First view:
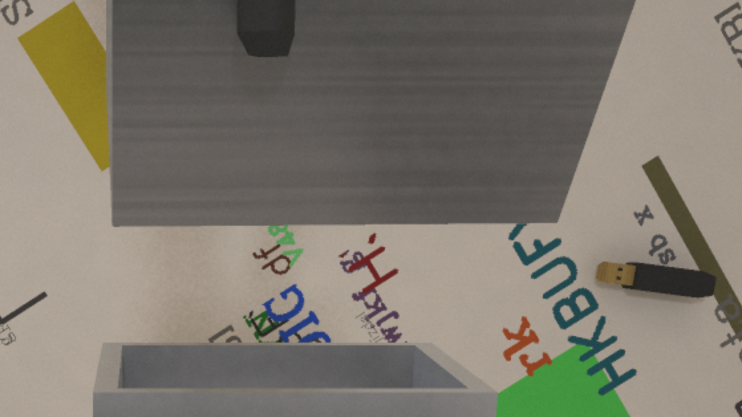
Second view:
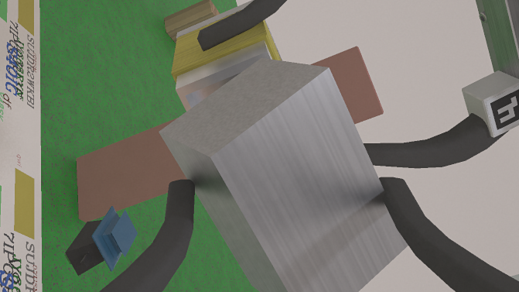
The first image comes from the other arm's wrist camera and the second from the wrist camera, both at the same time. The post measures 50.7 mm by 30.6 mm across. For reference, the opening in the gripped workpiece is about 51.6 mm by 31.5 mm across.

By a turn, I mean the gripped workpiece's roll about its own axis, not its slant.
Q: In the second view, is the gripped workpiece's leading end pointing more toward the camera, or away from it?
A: Away
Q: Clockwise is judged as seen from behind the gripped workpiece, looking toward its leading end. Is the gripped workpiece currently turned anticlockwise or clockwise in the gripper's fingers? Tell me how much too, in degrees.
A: 29.6 deg anticlockwise
